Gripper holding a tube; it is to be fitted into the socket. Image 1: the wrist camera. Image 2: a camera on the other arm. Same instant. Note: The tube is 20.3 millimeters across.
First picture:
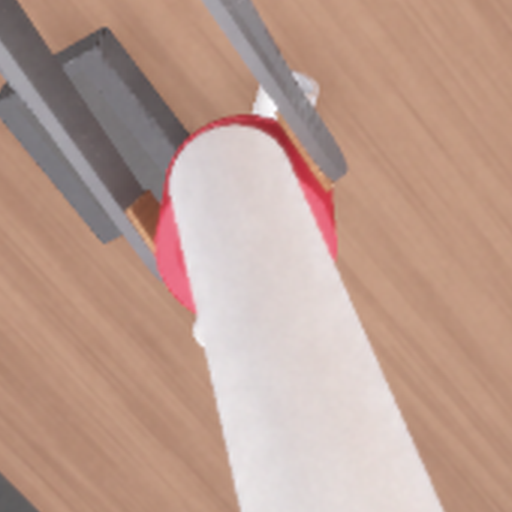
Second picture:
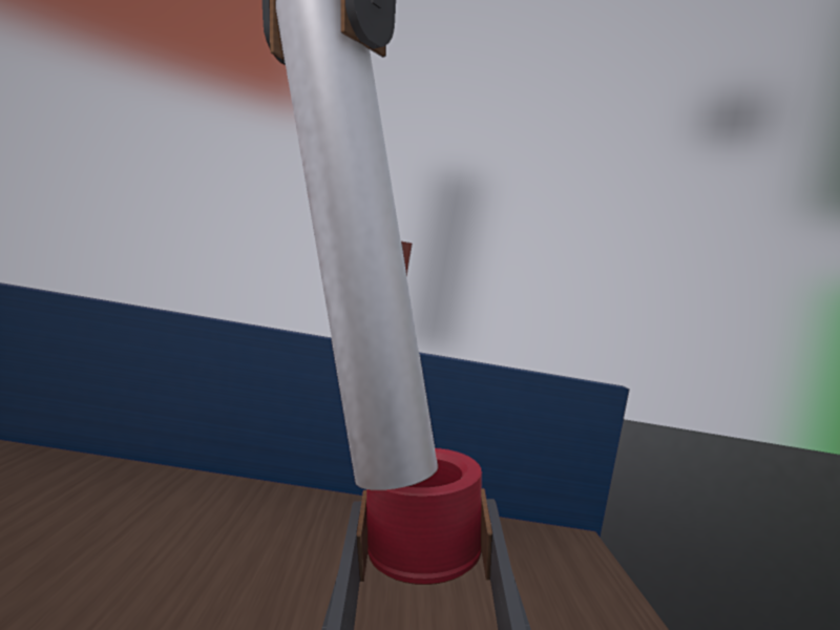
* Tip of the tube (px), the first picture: x=231, y=182
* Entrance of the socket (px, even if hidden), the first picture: x=246, y=248
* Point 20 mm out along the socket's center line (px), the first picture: x=244, y=308
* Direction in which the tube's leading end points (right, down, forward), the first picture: [-0.21, -0.29, 0.93]
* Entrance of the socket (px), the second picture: x=423, y=468
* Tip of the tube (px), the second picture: x=396, y=472
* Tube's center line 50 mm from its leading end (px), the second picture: x=363, y=271
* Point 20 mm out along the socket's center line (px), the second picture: x=422, y=396
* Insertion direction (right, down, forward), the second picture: [0.01, 1.00, 0.09]
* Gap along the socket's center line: 4.5 mm
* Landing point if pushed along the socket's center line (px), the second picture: x=397, y=490
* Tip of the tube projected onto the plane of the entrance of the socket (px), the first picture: x=231, y=171
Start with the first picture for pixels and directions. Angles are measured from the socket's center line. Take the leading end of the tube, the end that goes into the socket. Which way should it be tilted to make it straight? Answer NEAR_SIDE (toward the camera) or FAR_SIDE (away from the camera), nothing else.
NEAR_SIDE
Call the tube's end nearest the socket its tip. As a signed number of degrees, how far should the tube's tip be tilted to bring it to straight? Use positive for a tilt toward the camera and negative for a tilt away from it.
+2.4°
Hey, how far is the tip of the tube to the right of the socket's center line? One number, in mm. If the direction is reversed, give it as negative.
-3.1
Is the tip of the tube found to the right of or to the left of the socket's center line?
Left
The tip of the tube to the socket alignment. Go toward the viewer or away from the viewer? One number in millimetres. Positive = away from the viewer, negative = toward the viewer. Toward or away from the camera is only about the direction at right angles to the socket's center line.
14.6
